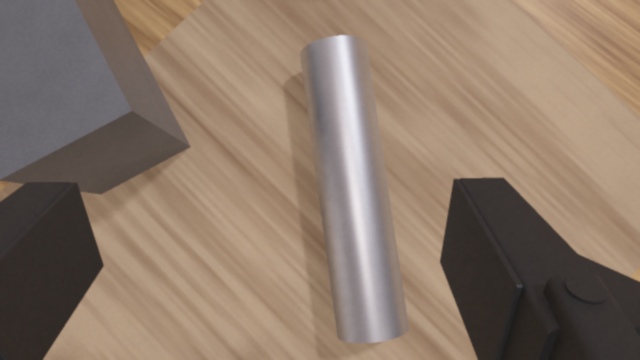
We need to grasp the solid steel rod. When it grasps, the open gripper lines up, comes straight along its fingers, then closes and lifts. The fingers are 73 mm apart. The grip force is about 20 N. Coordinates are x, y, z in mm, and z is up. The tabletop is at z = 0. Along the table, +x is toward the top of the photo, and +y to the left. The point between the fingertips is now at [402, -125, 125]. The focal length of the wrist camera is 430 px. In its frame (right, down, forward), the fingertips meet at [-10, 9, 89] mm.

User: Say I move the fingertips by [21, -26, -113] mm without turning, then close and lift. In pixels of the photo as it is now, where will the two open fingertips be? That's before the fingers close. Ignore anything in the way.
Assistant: [275, 181] and [429, 179]

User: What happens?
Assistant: It's held firmly, and lifts cleanly.
